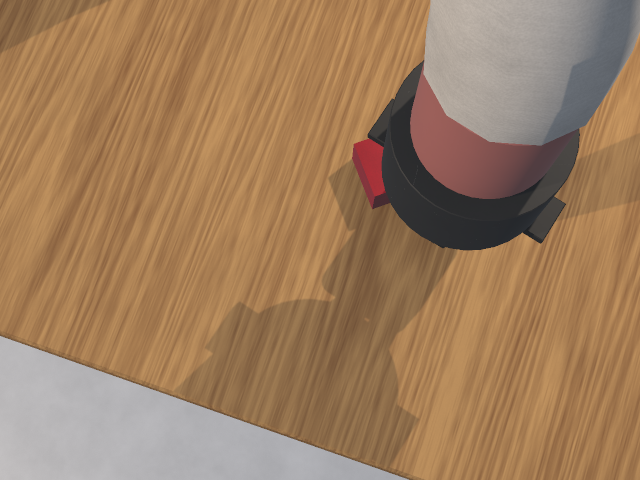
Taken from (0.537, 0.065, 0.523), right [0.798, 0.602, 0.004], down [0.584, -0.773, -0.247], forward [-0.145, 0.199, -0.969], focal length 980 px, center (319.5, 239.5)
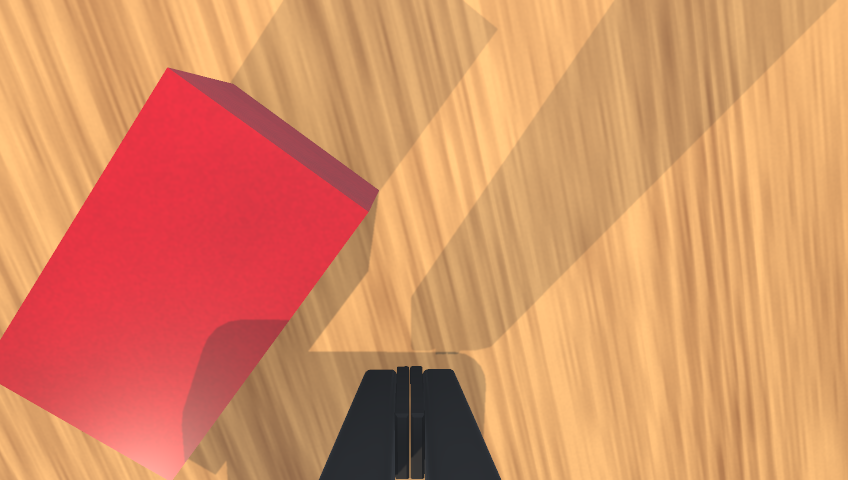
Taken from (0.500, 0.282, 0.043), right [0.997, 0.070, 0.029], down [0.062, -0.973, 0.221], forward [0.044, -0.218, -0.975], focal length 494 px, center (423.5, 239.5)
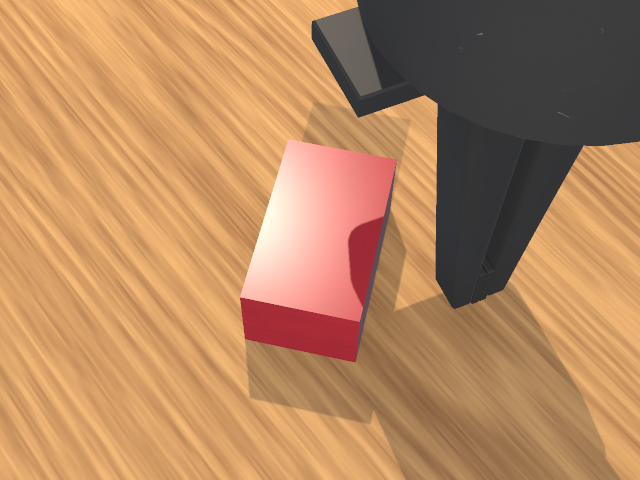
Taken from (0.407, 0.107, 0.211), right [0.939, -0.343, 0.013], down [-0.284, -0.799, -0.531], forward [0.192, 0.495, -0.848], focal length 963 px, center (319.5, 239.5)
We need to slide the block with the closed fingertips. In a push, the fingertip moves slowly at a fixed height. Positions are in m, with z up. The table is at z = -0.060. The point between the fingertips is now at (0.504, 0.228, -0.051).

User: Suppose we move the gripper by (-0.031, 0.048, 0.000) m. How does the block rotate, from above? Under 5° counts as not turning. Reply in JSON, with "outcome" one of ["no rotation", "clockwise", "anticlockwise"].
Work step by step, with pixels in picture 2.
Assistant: The push goes from (409, 393) to (256, 148).
In picture 2, it goes mostly up.
The center of mass is at (204, 270). Projected to the push's height, it's at (213, 264).
The push's line passes right of the center of mass.
Pushing up, right of the center of mass, turns it counterclockwise.
Answer: {"outcome": "anticlockwise"}

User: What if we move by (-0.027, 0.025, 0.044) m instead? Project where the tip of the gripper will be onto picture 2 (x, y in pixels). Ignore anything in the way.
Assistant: (168, 385)
